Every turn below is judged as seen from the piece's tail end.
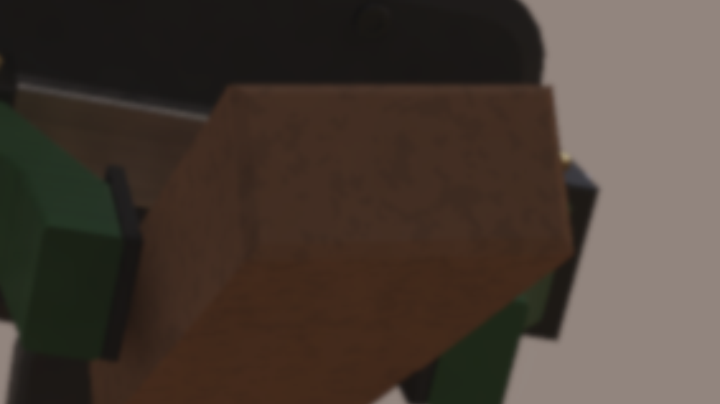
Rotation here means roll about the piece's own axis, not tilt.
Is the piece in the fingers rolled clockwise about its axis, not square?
yes

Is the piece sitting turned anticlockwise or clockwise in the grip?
clockwise
